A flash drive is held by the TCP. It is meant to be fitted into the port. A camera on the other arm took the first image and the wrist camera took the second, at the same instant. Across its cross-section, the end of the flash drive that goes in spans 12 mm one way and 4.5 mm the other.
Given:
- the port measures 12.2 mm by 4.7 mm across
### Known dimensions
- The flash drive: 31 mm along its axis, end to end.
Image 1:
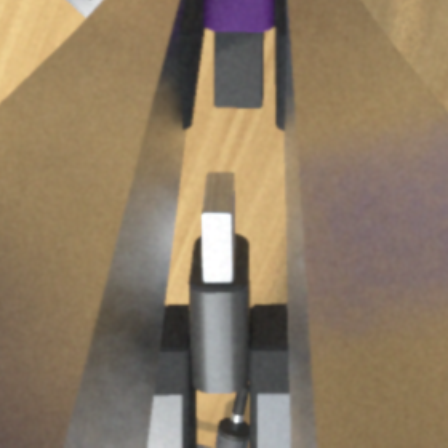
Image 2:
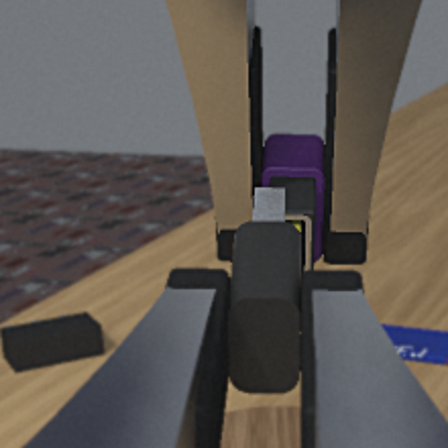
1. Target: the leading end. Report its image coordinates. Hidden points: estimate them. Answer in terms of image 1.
(218, 191)

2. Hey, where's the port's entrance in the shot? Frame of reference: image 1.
(239, 90)

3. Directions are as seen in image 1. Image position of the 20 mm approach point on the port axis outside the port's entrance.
(239, 202)

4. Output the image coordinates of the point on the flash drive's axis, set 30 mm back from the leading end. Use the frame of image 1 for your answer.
(221, 353)

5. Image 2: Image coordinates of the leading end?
(270, 223)

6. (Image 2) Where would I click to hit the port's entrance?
(290, 253)

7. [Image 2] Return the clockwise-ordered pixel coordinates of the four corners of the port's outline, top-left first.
(276, 219), (305, 220), (304, 286), (275, 286)

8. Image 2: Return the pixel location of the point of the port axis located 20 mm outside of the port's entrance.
(287, 319)

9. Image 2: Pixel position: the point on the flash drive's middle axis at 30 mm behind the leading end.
(264, 342)

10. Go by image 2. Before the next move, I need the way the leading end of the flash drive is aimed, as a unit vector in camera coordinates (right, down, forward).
[-0.01, -0.58, 0.82]

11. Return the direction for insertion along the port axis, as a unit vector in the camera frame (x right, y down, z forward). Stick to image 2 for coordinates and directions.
[0.00, -0.54, 0.84]

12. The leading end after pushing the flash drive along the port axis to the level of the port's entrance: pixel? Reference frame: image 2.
(272, 188)

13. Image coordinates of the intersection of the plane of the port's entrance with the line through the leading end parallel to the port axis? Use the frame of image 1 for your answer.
(218, 119)

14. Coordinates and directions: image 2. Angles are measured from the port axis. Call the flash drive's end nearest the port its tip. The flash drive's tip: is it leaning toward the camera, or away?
toward

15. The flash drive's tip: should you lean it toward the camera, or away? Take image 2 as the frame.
away

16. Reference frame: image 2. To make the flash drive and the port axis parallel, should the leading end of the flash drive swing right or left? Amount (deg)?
right, 1°

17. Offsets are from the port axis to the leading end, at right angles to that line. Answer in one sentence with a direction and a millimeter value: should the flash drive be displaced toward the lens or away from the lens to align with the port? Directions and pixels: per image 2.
It should be displaced 11.4 mm away from the lens.

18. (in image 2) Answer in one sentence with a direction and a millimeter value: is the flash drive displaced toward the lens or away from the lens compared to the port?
It is displaced 11.4 mm toward the lens.
